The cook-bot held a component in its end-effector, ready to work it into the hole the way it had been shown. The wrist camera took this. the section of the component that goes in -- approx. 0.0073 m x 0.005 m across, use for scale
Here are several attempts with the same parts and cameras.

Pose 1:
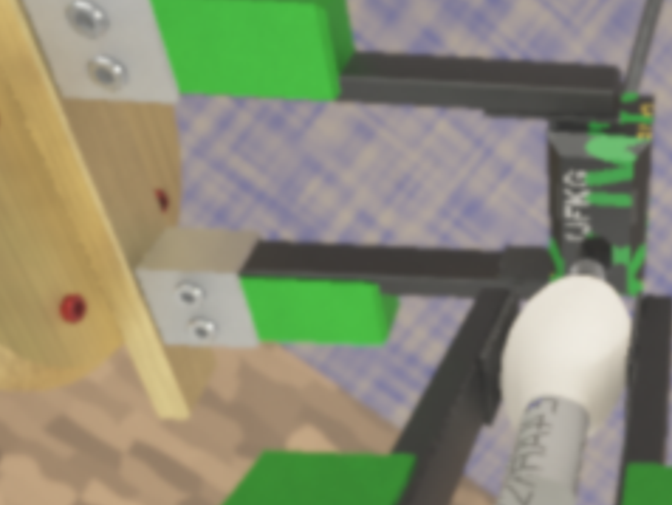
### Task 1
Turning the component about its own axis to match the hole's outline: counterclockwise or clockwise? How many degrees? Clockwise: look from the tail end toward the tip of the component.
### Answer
18.8° counterclockwise
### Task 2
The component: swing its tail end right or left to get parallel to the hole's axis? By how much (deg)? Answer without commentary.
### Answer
1.2° right
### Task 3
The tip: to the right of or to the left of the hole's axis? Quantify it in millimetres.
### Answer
0.8 mm left
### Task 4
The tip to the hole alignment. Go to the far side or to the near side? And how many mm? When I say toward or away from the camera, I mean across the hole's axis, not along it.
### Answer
4.5 mm to the far side
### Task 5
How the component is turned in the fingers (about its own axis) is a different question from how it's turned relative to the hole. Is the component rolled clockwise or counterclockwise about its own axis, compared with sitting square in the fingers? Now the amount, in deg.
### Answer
21.1° clockwise
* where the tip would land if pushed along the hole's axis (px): (594, 233)

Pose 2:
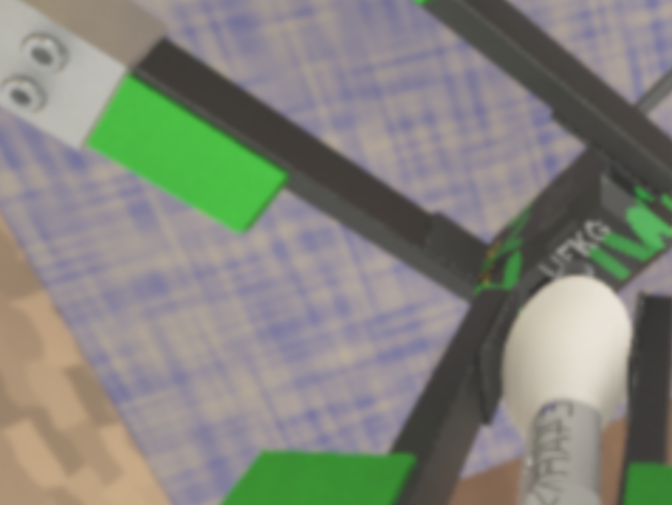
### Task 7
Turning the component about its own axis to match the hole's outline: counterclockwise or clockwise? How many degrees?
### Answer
16.9° clockwise
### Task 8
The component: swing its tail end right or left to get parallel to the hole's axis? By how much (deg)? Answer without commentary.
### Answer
3.8° left
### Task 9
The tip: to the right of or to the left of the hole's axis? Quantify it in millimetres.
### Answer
2.8 mm right
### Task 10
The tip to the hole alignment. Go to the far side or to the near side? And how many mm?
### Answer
4.8 mm to the far side
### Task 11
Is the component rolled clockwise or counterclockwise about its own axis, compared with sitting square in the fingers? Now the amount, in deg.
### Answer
25.3° clockwise
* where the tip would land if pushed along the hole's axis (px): (573, 275)

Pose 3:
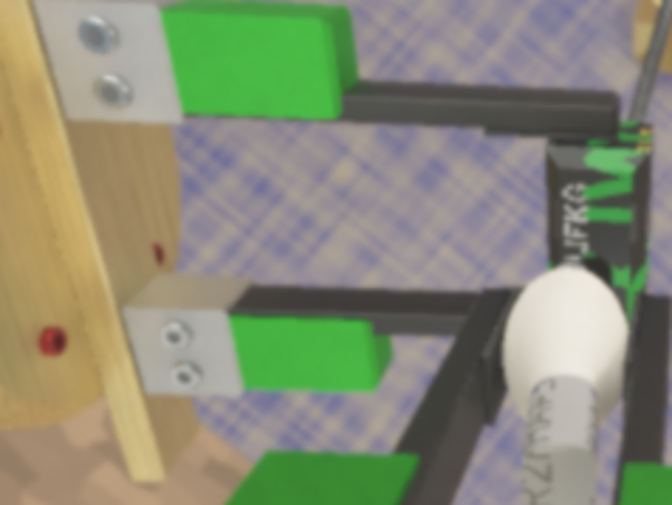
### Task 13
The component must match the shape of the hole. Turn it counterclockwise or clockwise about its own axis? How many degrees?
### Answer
1.1° clockwise
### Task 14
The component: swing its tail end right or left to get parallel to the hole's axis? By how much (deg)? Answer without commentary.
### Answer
5.4° left
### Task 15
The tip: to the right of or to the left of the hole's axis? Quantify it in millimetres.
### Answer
3.2 mm left
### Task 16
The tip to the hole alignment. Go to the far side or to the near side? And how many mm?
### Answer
2.3 mm to the far side
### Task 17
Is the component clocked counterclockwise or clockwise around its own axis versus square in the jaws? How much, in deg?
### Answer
0.1° counterclockwise
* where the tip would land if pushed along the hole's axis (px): (577, 261)

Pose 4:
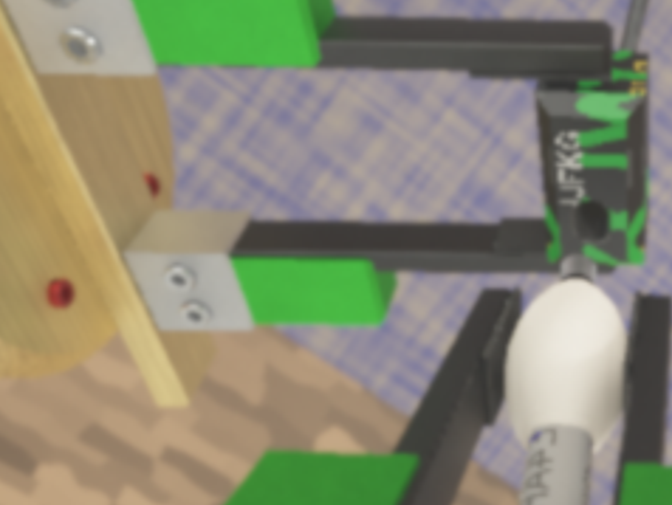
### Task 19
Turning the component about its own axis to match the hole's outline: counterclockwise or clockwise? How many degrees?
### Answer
9.5° counterclockwise
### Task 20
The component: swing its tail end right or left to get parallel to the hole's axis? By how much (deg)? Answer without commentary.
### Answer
3.2° left
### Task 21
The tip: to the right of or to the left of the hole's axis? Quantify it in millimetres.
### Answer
0.6 mm left
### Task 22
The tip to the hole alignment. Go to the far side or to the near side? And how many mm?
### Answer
1.5 mm to the near side
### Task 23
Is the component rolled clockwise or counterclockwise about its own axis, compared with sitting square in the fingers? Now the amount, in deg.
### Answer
9.6° clockwise
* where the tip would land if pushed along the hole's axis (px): (586, 229)

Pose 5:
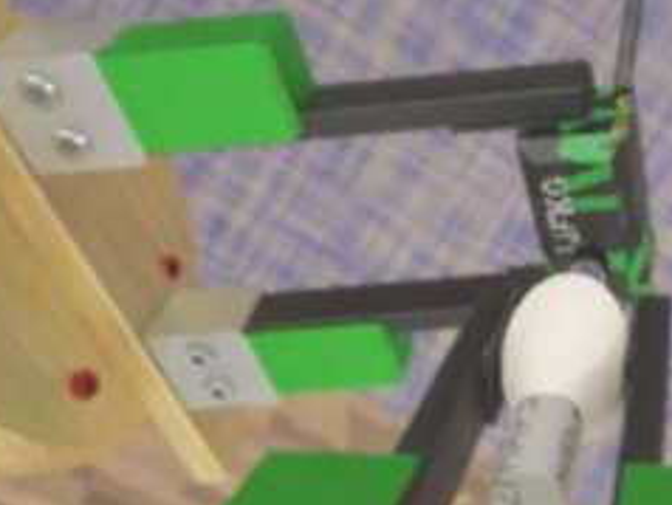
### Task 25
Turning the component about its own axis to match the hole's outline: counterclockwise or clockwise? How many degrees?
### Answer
3.5° counterclockwise
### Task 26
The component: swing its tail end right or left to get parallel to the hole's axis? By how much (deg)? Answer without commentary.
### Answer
2.1° right
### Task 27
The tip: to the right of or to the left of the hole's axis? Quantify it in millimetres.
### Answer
0.0 mm
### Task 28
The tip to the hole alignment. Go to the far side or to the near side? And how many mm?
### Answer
0.0 mm
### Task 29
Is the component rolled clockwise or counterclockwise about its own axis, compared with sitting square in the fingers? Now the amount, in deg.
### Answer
3.4° counterclockwise
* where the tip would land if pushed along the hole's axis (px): (590, 266)

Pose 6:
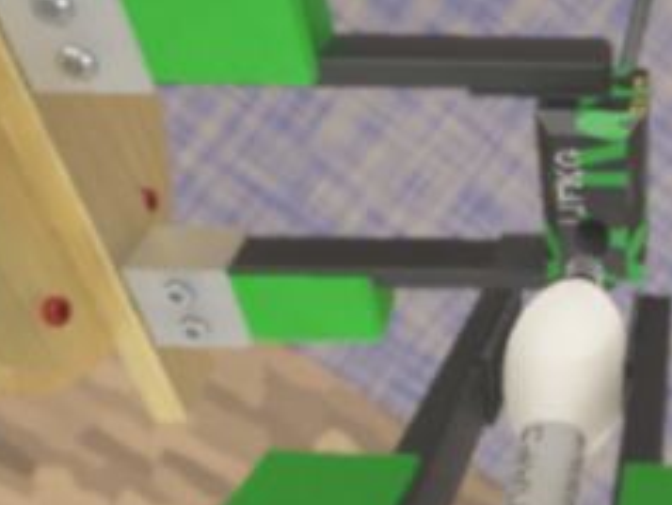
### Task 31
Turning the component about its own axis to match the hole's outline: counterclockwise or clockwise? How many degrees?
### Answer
0.0°
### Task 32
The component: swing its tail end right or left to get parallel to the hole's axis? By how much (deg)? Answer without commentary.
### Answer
0.0°
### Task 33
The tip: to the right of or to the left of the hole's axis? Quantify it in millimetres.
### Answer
0.0 mm
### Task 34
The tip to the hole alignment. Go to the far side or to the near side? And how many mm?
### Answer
0.0 mm
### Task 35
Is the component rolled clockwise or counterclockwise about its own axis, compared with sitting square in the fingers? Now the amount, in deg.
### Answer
0.0°
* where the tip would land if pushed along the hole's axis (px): (591, 240)

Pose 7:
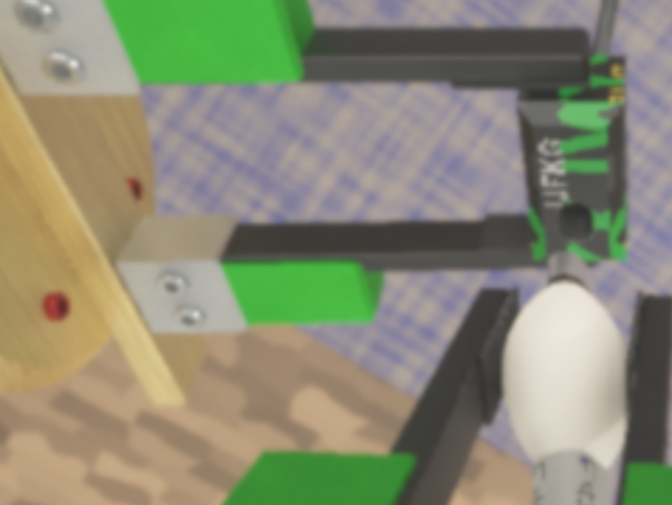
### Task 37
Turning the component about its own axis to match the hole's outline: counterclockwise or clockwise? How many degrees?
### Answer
25.5° clockwise
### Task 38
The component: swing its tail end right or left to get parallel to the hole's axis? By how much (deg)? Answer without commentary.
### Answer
5.3° left
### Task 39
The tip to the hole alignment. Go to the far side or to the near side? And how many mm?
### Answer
3.9 mm to the far side
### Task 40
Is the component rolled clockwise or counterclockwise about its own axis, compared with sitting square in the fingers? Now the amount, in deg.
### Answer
24.9° counterclockwise
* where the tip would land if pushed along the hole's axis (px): (576, 203)

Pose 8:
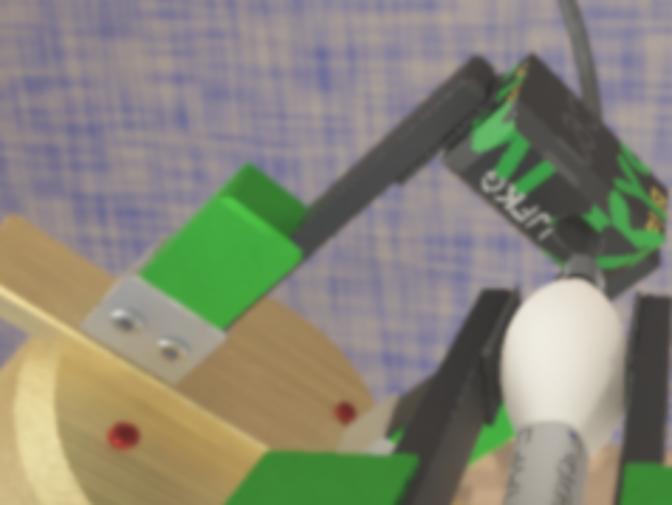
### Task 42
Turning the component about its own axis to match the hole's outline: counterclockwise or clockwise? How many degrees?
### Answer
26.4° counterclockwise
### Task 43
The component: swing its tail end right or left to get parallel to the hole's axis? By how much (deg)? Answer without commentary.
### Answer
0.0°
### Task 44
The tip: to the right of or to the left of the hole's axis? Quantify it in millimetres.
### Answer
1.9 mm right
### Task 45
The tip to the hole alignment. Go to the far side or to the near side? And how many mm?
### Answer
4.5 mm to the near side
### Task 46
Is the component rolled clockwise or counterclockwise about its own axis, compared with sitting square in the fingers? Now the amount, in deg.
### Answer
15.1° counterclockwise
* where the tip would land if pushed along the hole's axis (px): (587, 263)
